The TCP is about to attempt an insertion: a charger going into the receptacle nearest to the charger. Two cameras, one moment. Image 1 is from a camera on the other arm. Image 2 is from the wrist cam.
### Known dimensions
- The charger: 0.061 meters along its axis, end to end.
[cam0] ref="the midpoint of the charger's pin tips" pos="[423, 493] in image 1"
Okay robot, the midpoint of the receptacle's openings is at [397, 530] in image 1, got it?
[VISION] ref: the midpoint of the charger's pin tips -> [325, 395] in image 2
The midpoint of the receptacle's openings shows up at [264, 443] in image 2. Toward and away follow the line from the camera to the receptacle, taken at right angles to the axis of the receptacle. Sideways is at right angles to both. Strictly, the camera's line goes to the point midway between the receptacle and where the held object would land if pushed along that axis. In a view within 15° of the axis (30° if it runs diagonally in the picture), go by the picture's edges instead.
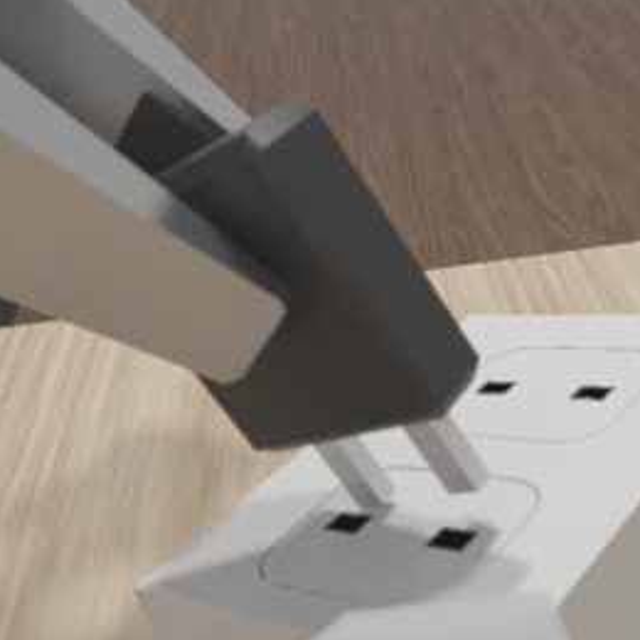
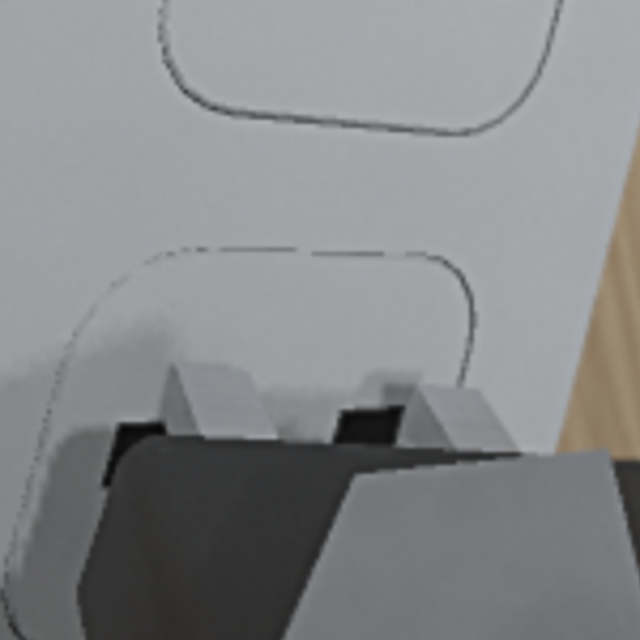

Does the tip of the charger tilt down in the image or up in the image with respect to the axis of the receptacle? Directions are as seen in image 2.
up

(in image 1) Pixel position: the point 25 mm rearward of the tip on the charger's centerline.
[334, 370]

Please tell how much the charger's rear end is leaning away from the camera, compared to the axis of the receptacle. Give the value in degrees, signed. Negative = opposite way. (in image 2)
-7.0

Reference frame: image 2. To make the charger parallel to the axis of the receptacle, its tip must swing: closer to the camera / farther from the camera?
closer

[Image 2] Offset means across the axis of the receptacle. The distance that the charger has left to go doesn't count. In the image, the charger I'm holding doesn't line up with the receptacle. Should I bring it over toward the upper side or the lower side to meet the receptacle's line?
lower

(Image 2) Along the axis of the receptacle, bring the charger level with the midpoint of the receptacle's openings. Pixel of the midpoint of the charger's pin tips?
[304, 377]

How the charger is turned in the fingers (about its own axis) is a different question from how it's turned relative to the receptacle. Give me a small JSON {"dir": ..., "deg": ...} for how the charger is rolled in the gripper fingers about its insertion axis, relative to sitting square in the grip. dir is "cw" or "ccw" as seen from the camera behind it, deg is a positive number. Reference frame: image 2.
{"dir": "cw", "deg": 27.7}

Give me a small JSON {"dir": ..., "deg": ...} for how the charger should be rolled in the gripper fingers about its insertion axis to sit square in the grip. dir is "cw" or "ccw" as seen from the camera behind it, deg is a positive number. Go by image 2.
{"dir": "ccw", "deg": 27.7}

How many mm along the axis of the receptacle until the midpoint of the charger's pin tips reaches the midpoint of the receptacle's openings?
3 mm

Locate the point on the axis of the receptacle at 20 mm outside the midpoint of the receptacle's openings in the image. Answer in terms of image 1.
[356, 423]

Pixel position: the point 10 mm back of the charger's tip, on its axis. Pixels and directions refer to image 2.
[362, 467]

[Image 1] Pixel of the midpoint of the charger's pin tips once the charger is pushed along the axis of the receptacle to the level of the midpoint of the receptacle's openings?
[430, 511]
